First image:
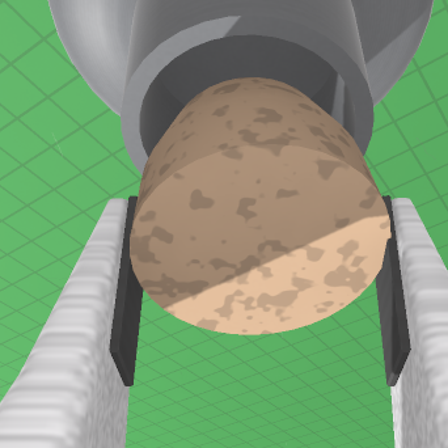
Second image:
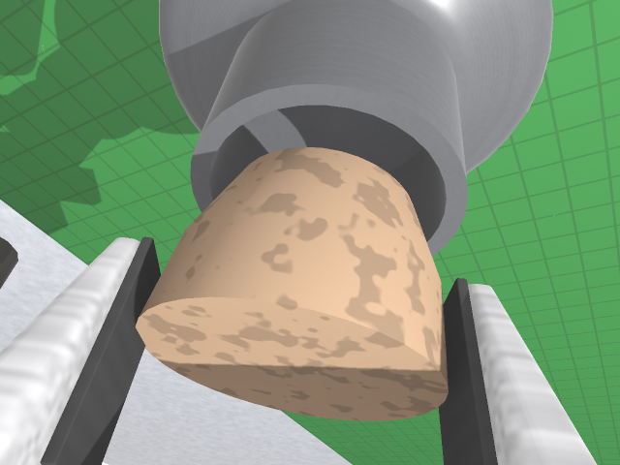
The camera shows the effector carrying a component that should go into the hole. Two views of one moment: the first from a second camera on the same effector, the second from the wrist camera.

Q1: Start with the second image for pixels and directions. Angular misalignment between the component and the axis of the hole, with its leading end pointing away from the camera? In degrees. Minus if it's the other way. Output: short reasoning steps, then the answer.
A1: Leading end at [323, 212]
20 mm back along its center line: [293, 349]
If it were straight, that would be at [302, 344]
The difference has a component of 7.9 px further from the camera
At about 4.05 px/mm, that's 7.9 / 4.05 = 2.0 mm
Its tail end leans asin(2.0 / 20) = 6° that way, so its leading end points nearer to the camera
Answer: -6
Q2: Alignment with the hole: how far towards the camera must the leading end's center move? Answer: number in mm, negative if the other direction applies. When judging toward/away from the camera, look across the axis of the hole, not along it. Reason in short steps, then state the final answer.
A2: The second image: leading end at [323, 212], hole at [324, 204]
The first image: leading end at [249, 150], hole at [248, 133]
Let g be the gap along the axis, d the offset away from the second image's camera, and s the offset to the right in the second image
s ≈ -0.1 mm
In the second image it looks 1.1 mm out along the axis: 0.73 g + 0.68 d = 1.1
In the first image it looks 2.5 mm out along the axis: 0.64 g - 0.77 d - 0.01 s = 2.5
Solving: g = 2.6 mm, d = -1.1 mm
Answer: -1.1
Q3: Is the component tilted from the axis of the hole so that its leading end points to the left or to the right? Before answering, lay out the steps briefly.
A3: Leading end at [323, 212]
20 mm back along its center line: [293, 349]
If it were straight, that would be at [302, 344]
The difference has a component of 8.4 px to the left
At about 8.9 px/mm, that's 8.4 / 8.9 = 0.9 mm
Its tail end leans asin(0.9 / 20) = 3° that way, so its leading end points to the right
Answer: right
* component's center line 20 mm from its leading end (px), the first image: [259, 239]
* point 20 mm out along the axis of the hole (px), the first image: [251, 230]
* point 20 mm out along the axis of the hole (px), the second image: [305, 328]
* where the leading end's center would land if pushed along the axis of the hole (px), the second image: [325, 198]
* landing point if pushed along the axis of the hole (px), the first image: [248, 139]
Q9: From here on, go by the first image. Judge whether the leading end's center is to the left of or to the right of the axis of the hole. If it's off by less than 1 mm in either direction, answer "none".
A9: none
